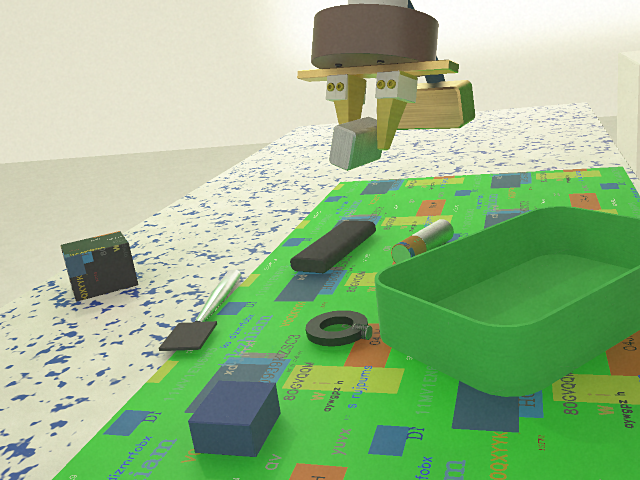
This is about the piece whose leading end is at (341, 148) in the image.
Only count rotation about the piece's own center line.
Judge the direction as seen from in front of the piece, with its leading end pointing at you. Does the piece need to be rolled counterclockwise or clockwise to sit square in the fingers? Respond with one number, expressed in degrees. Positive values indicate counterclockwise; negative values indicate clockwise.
+18
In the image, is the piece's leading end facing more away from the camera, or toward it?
toward
